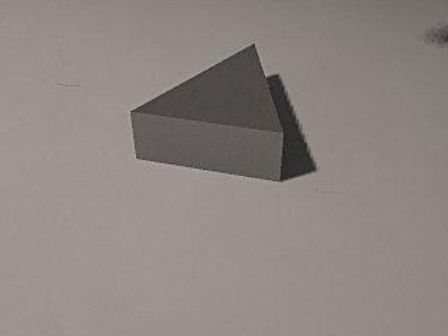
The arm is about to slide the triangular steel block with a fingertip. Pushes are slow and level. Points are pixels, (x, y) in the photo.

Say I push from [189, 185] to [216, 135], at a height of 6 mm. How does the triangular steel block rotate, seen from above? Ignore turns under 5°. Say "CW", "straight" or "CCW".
straight
